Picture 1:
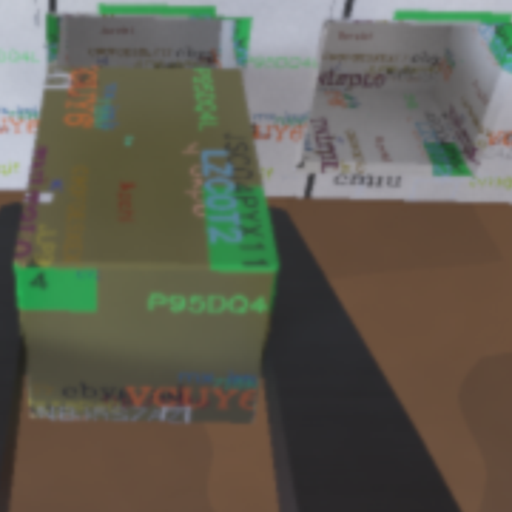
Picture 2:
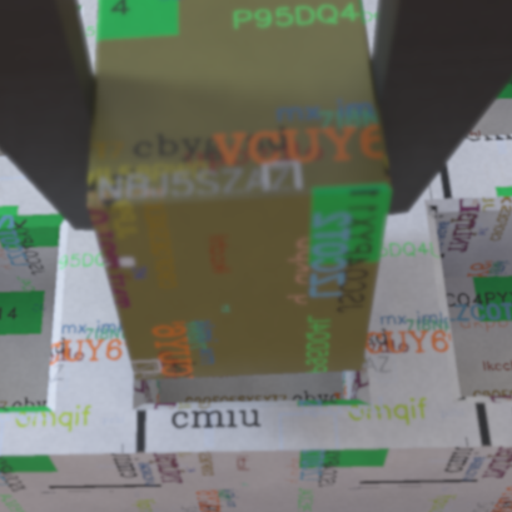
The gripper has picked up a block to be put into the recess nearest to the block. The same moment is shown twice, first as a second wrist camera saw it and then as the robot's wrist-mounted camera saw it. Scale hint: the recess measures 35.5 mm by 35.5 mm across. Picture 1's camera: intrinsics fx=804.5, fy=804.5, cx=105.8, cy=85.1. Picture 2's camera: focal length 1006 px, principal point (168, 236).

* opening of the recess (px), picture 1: (144, 97)
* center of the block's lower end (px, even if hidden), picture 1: (142, 141)
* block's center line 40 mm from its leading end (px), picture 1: (143, 306)
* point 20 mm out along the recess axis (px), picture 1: (145, 164)
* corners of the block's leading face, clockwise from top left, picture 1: (51, 67), (236, 69), (223, 207), (58, 205)
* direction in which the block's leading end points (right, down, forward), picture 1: [0.03, -0.56, 0.83]
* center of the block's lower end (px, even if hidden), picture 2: (242, 279)
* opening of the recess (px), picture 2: (247, 301)
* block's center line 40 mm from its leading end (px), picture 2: (234, 123)
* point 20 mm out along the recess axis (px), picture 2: (244, 243)
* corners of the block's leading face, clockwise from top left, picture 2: (141, 201), (336, 190), (357, 369), (139, 378)
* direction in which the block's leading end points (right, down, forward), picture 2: [0.09, 0.54, 0.83]
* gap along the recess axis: 11.5 mm
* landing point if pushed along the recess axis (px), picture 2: (244, 311)
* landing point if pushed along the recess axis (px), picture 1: (141, 104)
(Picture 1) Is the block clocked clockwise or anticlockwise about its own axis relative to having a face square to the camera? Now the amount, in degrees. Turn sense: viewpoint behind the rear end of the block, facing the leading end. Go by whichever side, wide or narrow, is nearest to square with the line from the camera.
clockwise, 1°
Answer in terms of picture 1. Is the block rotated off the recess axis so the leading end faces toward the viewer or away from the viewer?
away
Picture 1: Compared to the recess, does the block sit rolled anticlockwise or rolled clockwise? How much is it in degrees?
anticlockwise, 1°
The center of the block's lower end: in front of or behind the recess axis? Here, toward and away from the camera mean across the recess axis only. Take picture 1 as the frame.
behind
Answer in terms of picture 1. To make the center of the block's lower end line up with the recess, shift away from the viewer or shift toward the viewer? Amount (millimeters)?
toward, 1.9 mm
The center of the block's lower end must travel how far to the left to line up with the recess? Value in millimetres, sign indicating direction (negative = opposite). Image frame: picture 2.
-0.6
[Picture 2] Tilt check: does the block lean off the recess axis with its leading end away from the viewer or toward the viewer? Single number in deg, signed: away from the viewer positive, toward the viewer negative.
-2
